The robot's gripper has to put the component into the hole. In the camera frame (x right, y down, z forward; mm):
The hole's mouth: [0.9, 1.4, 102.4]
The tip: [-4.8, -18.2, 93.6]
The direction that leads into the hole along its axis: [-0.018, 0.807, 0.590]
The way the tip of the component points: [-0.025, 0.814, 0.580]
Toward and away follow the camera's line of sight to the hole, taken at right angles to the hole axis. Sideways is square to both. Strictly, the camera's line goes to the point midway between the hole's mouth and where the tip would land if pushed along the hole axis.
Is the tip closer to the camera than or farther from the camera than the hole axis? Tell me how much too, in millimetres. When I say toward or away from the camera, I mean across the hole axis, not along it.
farther, 5 mm

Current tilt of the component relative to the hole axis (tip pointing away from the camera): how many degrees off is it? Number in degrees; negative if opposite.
-1

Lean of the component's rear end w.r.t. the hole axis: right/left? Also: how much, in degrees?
0 degrees

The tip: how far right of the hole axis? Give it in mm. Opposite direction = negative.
-6
